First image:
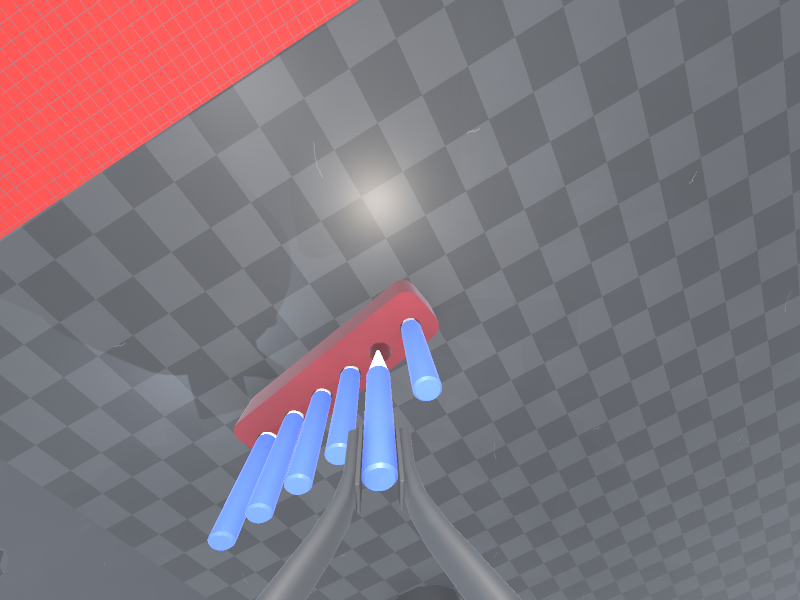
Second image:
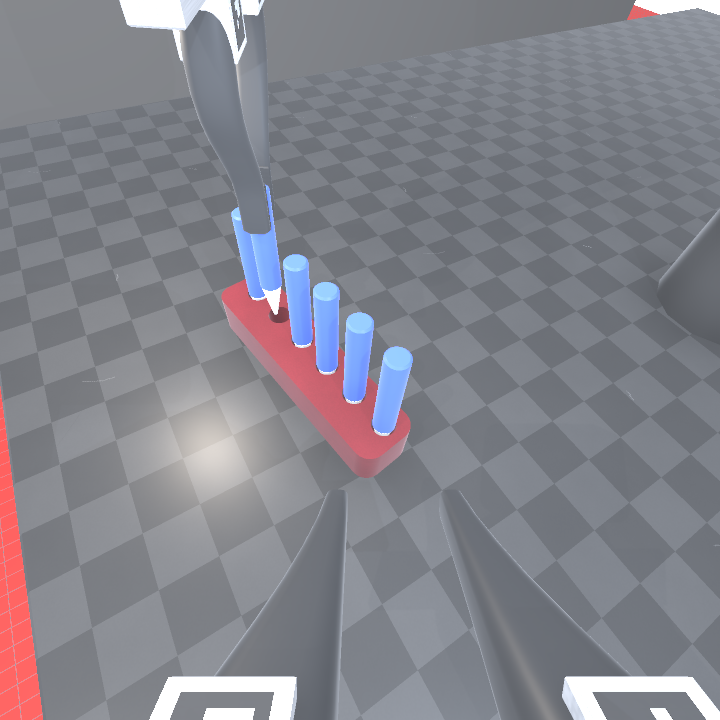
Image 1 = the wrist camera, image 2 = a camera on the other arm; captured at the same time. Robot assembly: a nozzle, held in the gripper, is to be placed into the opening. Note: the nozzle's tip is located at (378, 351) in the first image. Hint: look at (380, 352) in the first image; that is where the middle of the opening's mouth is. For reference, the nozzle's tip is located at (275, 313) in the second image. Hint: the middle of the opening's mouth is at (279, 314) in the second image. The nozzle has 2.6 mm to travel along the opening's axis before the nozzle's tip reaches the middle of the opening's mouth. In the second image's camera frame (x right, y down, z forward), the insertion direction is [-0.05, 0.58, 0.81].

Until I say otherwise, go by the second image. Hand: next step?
Move the nozzle 2.1 mm right. Then slide it straight in.

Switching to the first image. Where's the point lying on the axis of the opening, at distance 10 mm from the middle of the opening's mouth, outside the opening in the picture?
(380, 361)

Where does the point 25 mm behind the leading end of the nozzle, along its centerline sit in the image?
(378, 376)

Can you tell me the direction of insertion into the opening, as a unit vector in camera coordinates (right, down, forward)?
[-0.10, -0.31, 0.95]

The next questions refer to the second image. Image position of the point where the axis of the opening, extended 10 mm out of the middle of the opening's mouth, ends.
(278, 303)

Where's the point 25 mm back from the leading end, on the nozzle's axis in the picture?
(270, 282)

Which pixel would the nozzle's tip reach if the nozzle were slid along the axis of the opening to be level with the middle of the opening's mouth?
(276, 316)

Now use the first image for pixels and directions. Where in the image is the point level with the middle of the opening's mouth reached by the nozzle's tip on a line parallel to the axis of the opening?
(378, 349)
